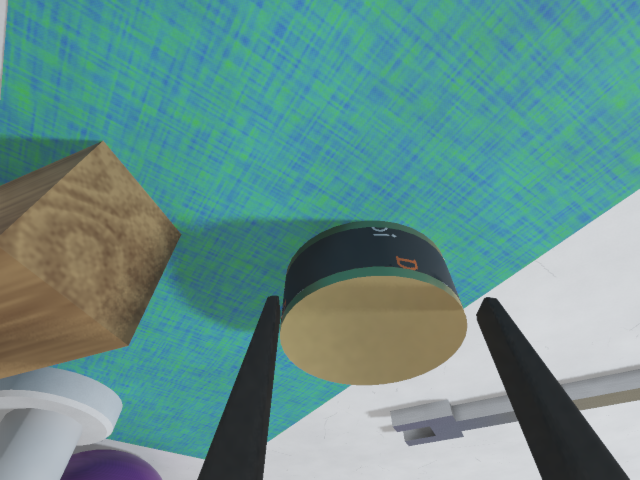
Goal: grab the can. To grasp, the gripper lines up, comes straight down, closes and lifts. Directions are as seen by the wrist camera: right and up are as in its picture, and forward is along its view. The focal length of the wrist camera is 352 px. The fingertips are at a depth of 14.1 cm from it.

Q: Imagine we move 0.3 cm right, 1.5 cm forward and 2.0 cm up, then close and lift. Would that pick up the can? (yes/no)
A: no

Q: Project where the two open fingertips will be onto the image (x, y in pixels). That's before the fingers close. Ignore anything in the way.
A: [291, 254] and [472, 255]

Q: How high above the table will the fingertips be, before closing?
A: 1.5 cm

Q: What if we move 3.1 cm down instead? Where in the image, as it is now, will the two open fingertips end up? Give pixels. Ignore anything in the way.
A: [279, 383] and [479, 384]

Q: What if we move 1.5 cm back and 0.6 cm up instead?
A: [275, 294] and [498, 296]

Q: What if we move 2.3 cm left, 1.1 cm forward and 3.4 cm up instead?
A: [229, 221] and [415, 222]

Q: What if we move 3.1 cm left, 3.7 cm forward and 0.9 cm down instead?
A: [227, 308] and [385, 309]

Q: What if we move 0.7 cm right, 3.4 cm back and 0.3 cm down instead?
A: [290, 335] and [552, 337]

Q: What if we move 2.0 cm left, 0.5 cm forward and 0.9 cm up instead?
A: [232, 281] and [426, 282]
